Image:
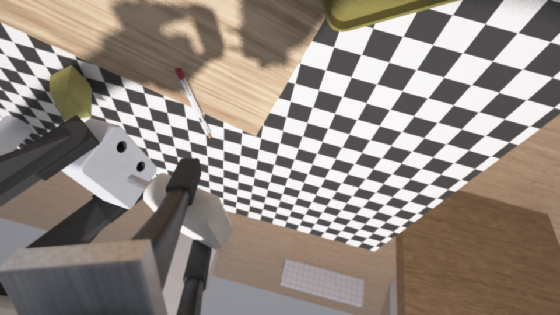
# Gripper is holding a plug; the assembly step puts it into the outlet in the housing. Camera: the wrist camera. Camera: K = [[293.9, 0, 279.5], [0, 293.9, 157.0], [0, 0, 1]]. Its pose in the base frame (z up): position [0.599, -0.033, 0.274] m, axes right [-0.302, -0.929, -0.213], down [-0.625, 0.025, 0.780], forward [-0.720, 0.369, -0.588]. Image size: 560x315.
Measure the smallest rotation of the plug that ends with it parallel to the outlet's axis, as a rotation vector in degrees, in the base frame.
[5, 0, 4]

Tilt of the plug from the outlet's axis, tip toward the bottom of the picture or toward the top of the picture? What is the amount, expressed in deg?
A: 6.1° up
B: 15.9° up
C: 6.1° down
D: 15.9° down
A

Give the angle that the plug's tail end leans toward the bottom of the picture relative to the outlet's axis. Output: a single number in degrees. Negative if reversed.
6.1

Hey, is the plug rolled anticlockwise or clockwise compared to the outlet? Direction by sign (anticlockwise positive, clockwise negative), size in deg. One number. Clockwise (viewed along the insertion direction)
-3.0

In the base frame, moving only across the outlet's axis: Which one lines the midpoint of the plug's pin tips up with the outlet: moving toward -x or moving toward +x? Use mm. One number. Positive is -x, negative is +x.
-6

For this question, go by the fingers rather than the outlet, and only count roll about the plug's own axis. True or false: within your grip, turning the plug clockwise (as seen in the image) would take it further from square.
False

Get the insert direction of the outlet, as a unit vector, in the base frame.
[0.20, 0.97, -0.15]

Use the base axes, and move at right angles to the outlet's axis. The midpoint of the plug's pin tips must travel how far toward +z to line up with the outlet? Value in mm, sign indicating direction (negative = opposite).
-13

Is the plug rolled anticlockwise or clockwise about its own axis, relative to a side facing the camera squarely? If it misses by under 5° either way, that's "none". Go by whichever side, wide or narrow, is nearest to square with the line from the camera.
clockwise
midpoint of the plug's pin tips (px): (138, 187)
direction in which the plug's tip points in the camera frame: [-0.90, -0.33, 0.30]
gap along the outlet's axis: 11 mm
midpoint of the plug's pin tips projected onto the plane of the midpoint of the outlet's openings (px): (122, 182)
